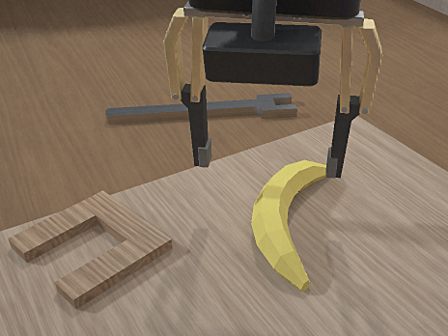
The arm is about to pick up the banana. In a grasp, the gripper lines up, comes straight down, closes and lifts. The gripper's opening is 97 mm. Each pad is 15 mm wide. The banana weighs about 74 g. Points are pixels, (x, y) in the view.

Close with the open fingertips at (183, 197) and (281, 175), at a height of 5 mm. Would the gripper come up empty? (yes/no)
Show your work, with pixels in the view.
Way in: a finger hits the banana at (293, 163).
Answer: yes
